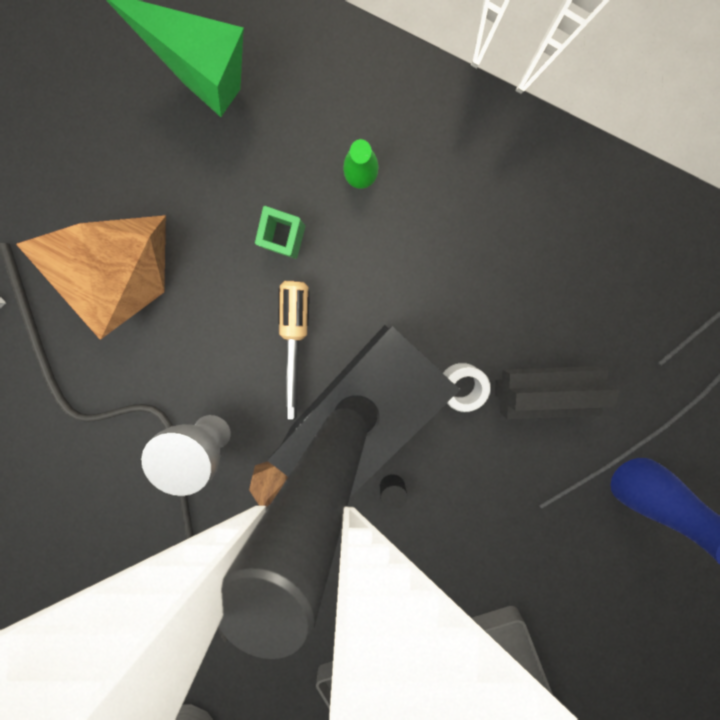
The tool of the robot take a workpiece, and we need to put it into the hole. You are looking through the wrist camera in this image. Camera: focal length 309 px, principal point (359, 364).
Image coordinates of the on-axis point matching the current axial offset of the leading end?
(356, 425)

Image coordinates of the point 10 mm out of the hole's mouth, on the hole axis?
(356, 423)

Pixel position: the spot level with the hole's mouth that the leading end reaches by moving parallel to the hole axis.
(347, 420)

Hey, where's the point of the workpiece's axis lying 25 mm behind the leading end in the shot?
(337, 447)

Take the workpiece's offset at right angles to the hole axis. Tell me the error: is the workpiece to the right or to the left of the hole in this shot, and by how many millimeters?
To the left, 5.7 millimeters

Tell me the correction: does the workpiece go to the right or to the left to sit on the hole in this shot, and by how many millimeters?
To the right, 5.7 millimeters

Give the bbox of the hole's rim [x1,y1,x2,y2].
[335, 397, 377, 436]

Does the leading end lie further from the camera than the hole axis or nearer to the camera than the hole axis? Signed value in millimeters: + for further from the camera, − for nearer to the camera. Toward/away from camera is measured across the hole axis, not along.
2.7

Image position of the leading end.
(346, 428)

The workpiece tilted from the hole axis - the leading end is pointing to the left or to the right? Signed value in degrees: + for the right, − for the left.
7

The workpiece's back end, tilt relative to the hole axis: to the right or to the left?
Left

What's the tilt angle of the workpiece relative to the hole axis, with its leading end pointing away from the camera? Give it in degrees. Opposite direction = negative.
1

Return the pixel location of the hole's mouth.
(356, 417)

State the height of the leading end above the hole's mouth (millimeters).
11.8
